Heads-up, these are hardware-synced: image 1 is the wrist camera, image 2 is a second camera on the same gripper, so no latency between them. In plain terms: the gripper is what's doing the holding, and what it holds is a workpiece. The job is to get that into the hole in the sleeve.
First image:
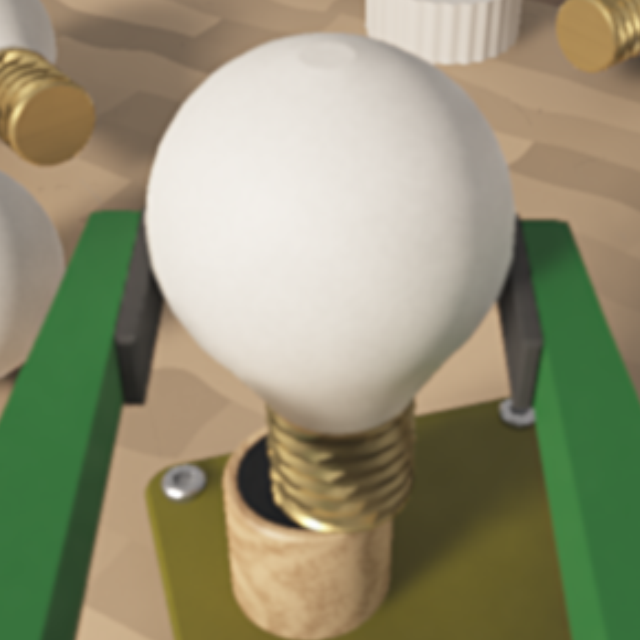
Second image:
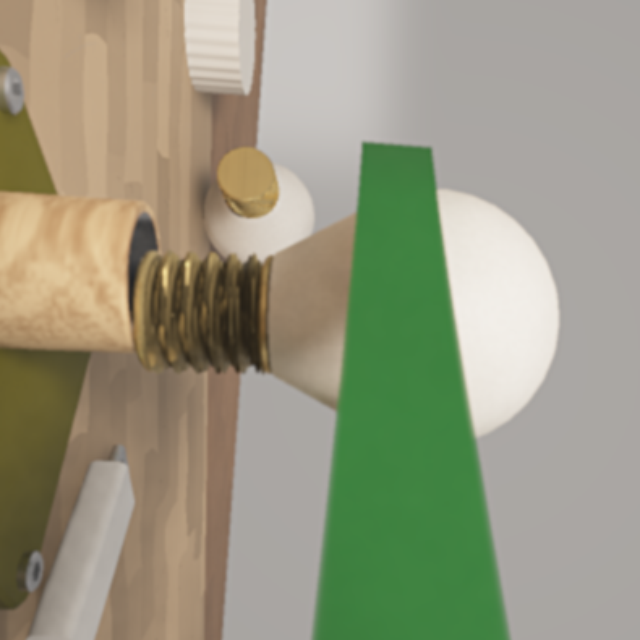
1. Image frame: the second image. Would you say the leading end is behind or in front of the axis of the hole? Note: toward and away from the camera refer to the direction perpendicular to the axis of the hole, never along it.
Behind

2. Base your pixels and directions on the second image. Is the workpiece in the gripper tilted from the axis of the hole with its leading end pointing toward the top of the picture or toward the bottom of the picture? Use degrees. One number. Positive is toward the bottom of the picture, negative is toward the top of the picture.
1

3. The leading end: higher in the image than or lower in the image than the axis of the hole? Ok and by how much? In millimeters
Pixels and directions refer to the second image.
4.5 mm lower

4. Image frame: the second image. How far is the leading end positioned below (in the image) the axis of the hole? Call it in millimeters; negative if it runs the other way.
4.5

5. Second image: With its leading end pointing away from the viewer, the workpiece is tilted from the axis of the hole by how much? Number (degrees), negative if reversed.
1
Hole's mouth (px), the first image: [309, 474]
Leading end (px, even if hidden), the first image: [344, 483]
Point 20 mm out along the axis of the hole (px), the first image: [306, 348]
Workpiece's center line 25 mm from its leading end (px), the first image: [337, 322]
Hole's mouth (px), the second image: [144, 277]
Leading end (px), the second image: [148, 311]
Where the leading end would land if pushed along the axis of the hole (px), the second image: [145, 311]
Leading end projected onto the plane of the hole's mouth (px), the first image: [344, 485]
